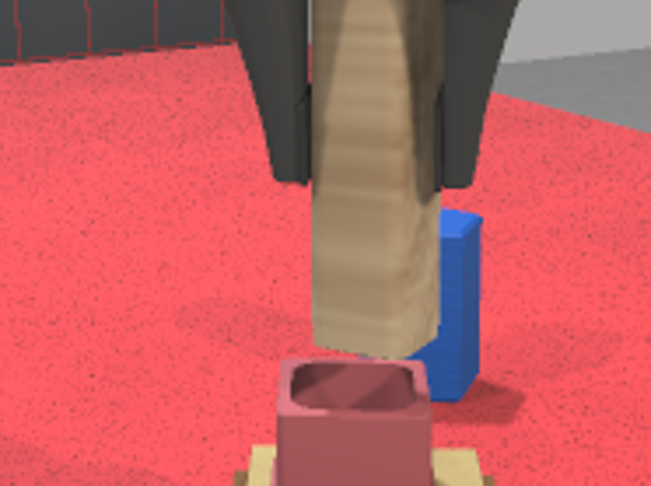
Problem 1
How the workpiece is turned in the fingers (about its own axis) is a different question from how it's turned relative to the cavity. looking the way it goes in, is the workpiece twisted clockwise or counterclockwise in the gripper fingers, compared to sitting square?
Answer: clockwise
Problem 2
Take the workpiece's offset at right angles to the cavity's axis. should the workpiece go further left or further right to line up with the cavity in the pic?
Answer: further left
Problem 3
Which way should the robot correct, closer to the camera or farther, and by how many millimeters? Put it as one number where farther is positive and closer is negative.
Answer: +6 mm
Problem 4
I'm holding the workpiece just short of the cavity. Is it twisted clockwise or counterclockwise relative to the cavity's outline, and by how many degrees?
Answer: Clockwise, 27 degrees.
